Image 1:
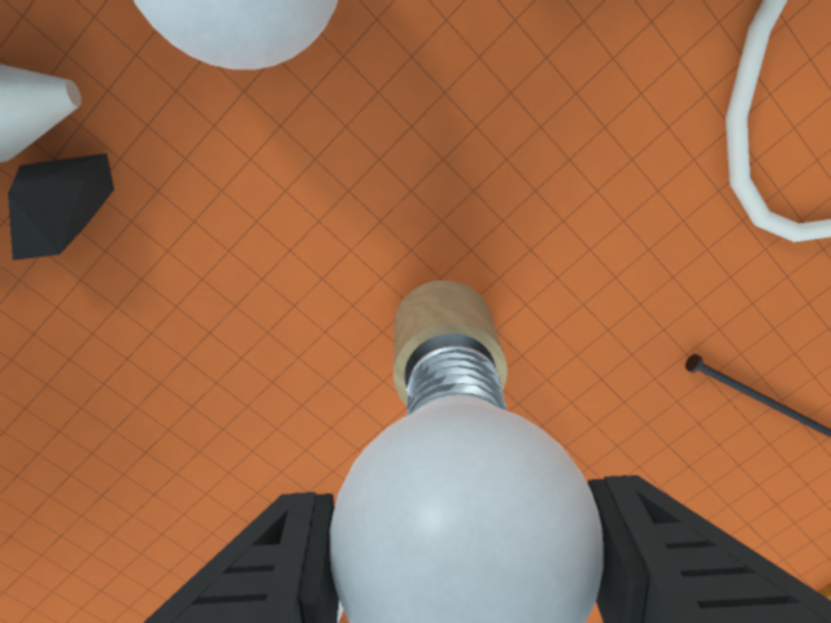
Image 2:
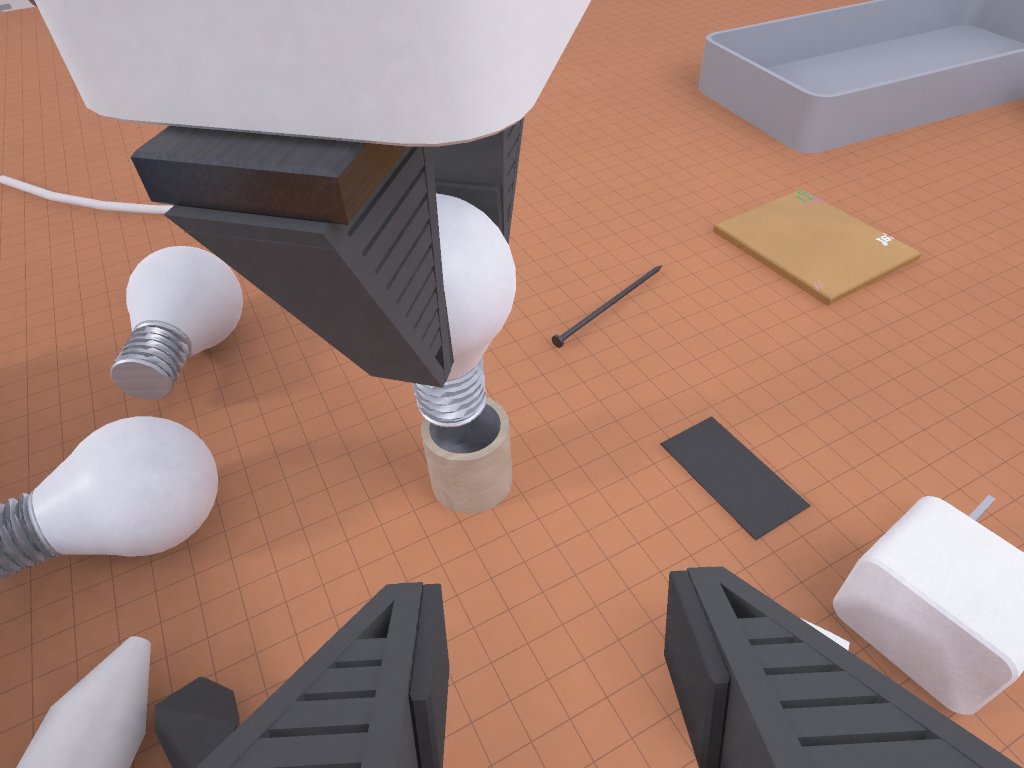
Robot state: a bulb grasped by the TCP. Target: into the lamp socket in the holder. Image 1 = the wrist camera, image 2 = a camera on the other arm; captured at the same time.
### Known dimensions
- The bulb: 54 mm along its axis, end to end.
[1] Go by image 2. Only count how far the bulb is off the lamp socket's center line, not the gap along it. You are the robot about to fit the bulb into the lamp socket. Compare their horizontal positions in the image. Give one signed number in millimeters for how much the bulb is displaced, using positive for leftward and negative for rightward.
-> +2 mm
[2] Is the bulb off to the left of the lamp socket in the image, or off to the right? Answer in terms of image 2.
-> It's off to the left.
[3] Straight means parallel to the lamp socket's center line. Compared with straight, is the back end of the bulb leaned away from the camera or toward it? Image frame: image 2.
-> Toward the camera
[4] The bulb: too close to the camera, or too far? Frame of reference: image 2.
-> Too far
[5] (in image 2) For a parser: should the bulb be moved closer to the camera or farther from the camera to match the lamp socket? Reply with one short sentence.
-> It should be moved closer to the camera.
